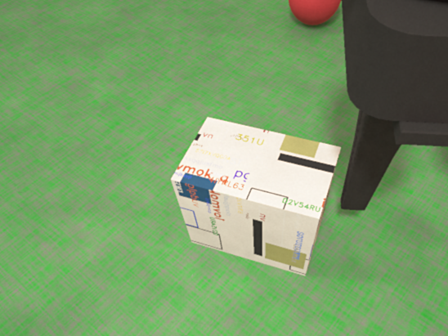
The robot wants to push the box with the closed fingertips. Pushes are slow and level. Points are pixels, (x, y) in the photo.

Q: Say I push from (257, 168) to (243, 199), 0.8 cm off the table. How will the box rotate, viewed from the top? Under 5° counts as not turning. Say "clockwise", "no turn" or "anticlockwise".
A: anticlockwise

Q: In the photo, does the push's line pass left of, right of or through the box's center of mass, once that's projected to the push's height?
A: Left of it

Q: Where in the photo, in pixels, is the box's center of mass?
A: (258, 199)
